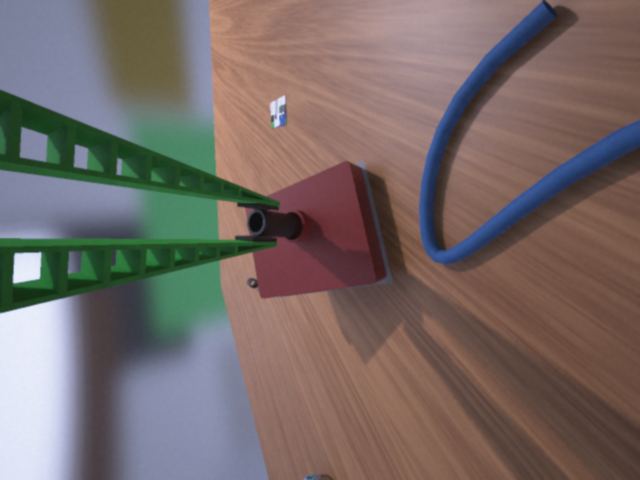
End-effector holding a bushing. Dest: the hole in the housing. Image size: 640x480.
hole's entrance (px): (291, 226)
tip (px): (286, 225)
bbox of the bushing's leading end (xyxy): [277, 213, 295, 237]
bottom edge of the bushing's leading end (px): (285, 237)
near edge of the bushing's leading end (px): (295, 225)
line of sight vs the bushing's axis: 40.7 deg
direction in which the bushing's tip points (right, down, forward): [0.56, 0.06, 0.82]
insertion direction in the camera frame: [0.57, -0.01, 0.82]
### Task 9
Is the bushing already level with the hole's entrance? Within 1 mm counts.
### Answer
yes
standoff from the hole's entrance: 0.6 mm
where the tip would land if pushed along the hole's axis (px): (287, 225)
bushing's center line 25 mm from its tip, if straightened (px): (257, 225)
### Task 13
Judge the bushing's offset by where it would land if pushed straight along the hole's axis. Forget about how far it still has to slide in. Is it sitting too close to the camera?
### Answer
No
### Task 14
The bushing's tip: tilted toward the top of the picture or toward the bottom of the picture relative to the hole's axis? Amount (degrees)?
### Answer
down, 3.5 deg
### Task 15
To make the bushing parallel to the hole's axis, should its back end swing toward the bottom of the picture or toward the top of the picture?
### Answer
down
